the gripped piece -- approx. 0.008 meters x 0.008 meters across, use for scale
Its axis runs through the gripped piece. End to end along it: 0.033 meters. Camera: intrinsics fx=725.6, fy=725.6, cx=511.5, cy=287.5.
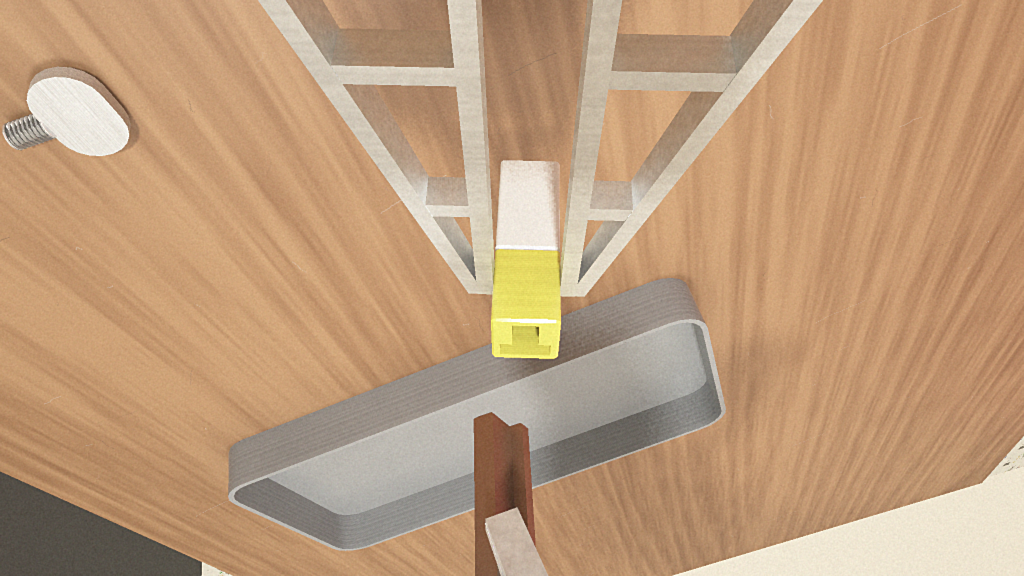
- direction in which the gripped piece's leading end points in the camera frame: [-0.04, -0.77, 0.63]
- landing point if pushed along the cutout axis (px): x=499, y=348
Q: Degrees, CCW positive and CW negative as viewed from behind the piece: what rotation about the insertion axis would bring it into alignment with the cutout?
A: -30.0°
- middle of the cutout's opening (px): x=525, y=340
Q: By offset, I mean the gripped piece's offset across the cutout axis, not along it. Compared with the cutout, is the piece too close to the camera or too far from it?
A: Too far
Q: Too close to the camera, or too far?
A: Too far.
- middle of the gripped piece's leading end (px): x=495, y=422
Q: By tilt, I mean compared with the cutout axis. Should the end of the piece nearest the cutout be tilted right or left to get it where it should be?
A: right
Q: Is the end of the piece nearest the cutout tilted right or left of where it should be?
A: left
